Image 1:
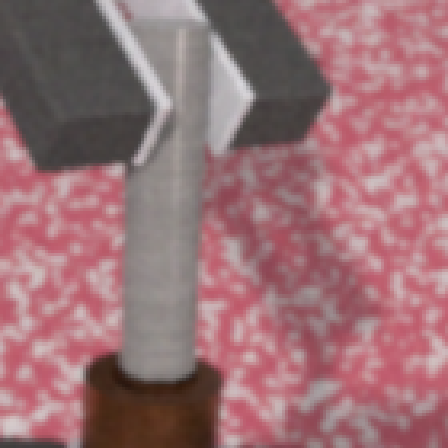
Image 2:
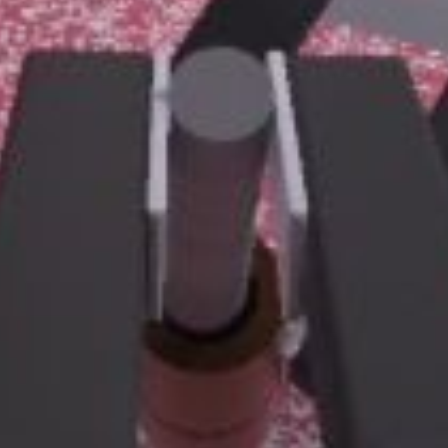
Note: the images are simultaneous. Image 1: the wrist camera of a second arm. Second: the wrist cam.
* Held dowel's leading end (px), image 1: [158, 363]
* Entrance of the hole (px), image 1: [153, 375]
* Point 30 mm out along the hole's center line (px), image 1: [170, 127]
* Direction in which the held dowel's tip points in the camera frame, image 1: [-0.04, 0.93, 0.36]
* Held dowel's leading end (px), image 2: [203, 288]
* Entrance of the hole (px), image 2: [207, 294]
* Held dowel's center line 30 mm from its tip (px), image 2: [216, 149]
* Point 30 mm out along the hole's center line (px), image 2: [208, 158]
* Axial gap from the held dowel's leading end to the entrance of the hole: 1.5 mm
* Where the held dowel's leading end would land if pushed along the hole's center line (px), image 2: [203, 294]
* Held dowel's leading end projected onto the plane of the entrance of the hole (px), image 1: [157, 375]

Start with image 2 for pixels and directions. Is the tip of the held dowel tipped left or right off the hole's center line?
Left

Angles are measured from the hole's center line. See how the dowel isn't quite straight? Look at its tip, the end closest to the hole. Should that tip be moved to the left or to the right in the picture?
Right

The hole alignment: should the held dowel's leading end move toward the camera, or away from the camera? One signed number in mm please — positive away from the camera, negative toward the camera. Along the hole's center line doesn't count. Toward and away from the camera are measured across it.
0.0

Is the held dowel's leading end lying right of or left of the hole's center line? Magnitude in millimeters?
Left, 0.5 mm

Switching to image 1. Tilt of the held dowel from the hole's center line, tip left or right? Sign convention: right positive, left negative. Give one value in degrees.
2

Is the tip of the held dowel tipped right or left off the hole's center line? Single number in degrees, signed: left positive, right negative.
-2
